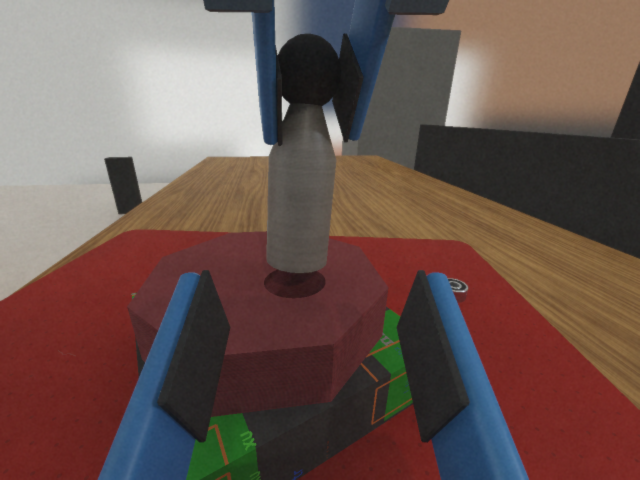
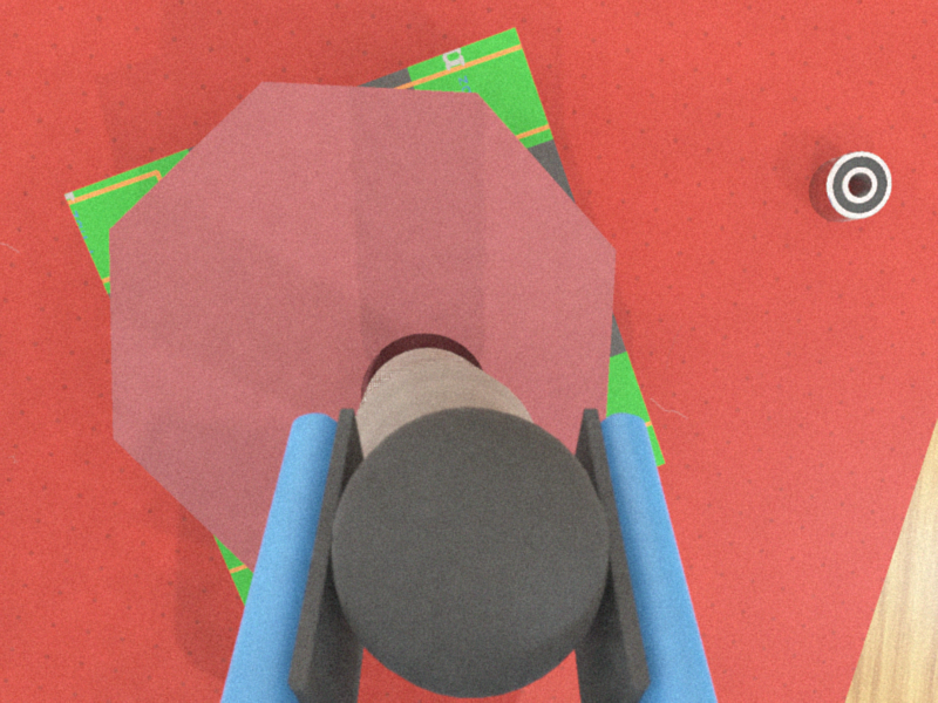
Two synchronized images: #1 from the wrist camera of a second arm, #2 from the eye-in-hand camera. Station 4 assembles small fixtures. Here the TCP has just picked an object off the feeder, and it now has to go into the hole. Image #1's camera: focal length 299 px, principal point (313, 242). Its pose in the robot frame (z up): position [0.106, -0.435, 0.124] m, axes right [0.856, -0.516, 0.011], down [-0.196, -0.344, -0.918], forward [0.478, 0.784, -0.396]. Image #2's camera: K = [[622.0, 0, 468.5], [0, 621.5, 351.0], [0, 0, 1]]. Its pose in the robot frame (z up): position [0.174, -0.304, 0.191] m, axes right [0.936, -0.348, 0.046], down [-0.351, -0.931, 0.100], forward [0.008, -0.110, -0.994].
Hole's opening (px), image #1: (294, 280)
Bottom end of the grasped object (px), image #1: (296, 260)
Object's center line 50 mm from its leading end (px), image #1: (303, 145)
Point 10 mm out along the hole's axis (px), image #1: (294, 262)
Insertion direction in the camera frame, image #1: [-0.01, 0.92, 0.40]
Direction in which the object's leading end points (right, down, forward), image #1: [-0.07, 0.94, 0.35]
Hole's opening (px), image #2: (425, 396)
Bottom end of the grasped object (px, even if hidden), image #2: (427, 412)
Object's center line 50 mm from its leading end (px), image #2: (447, 472)
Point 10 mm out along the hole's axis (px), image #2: (424, 404)
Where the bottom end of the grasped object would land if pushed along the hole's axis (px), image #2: (428, 402)
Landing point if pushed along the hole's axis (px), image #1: (297, 282)

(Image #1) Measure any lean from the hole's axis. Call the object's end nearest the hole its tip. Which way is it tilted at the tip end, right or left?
left

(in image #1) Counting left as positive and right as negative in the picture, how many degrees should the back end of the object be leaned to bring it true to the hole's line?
4°

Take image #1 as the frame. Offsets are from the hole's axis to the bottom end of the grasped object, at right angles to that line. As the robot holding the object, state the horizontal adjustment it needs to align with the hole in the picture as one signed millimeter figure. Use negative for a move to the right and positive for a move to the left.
+1.0 mm

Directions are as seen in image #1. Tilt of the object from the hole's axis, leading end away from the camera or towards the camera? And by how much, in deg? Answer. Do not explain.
Towards, 3°

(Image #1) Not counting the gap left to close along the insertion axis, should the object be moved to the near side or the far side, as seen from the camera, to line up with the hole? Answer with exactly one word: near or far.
far

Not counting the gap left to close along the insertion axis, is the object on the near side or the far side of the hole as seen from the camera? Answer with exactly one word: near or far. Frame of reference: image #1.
near

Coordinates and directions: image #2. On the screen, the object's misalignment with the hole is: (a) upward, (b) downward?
(b) downward

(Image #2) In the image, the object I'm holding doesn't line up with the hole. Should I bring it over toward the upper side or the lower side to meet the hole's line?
upper
